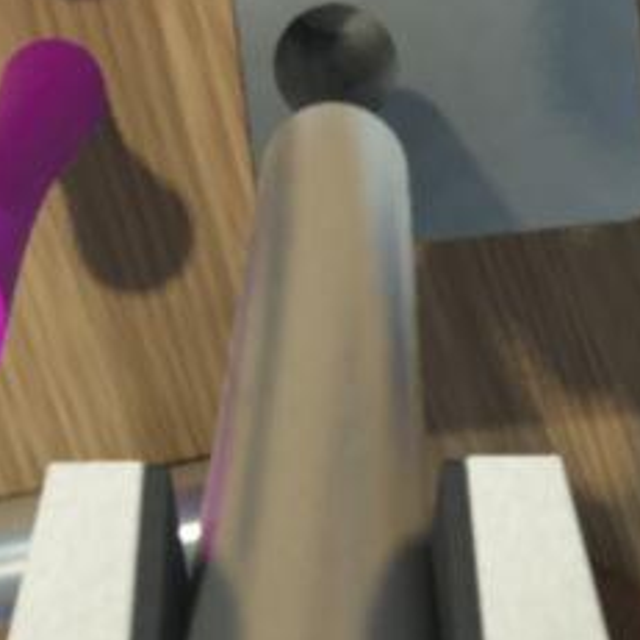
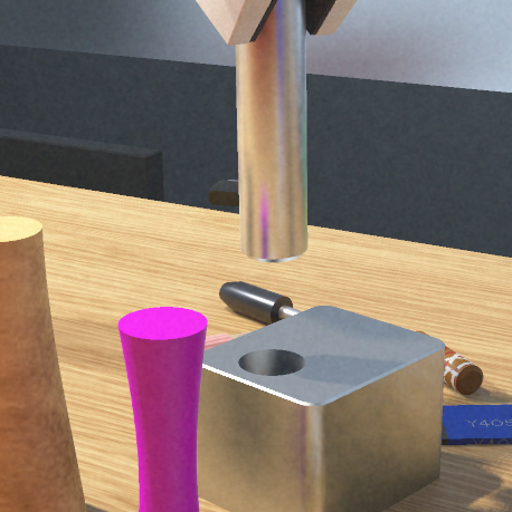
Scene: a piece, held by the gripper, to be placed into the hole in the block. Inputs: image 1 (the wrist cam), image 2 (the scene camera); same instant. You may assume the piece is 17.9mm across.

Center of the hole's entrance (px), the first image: (335, 65)
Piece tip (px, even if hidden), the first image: (334, 170)
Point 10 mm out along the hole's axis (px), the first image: (335, 92)
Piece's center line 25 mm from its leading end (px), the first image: (329, 280)
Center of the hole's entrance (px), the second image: (272, 362)
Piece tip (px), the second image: (274, 253)
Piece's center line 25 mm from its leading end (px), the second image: (272, 162)
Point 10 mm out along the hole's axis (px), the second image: (271, 328)
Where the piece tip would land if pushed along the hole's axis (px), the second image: (274, 363)
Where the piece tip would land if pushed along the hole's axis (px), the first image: (336, 72)
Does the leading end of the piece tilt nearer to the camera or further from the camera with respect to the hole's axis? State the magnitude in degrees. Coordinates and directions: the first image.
0°
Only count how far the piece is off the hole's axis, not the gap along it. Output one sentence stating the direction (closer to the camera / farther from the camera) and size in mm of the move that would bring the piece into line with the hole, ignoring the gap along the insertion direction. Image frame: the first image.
Move it 0.9 mm closer to the camera.
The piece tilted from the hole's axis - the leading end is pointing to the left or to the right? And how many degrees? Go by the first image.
Right, 1°
